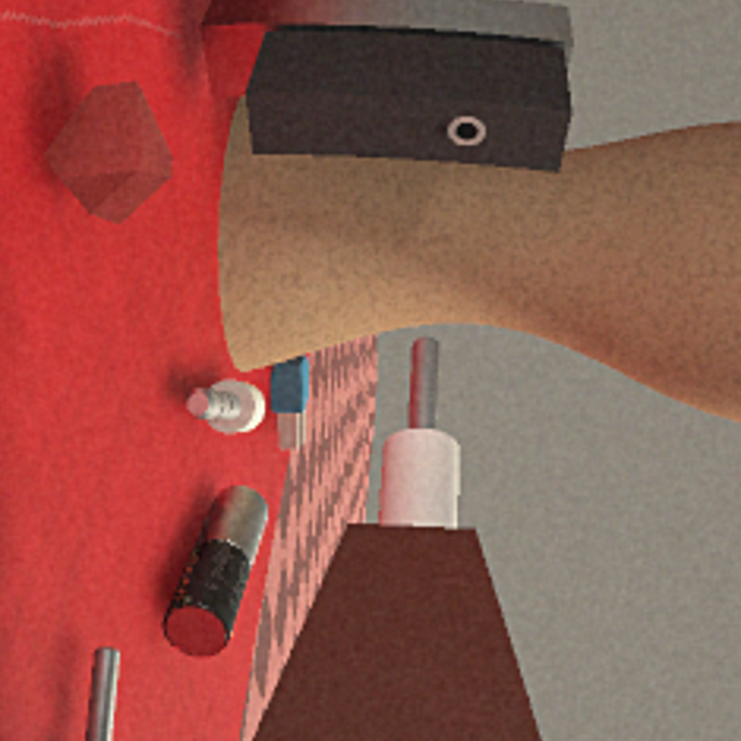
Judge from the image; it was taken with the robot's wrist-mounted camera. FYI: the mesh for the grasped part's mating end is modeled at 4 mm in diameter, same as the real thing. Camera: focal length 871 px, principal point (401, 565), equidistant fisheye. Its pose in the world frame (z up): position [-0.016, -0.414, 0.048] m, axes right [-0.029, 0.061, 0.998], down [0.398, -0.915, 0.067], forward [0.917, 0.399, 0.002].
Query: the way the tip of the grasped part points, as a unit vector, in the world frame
[0.00, 1.00, -0.01]

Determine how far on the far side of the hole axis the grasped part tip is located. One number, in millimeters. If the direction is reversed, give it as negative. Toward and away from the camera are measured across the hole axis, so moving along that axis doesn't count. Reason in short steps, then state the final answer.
Tip at (426, 342), hole at (466, 131)
Gap along the axis ≈ 56.5 mm
Pushed straight in, it lands at (439, 109)
Its miss has a component of 20.0 px nearer to the camera
Scale that way ≈ 4.1 px/mm
Offset = 20.0 / 4.1 = 4.9 mm
So: -4.9

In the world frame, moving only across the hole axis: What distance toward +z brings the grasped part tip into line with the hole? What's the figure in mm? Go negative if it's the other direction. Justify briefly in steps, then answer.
Move to the right ≈ 5.2 mm, along [-0.04, 0.00, 1.00]
Move further from the camera ≈ 4.9 mm, along [1.00, 0.00, 0.04]
z: 5.2 × 1.0 + 4.9 × 0.04 = 5.4 mm
So: +5.4

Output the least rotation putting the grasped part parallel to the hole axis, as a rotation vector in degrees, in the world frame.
[1, 0, 0]
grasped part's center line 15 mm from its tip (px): (422, 429)
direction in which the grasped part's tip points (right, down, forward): [0.05, -0.92, 0.39]
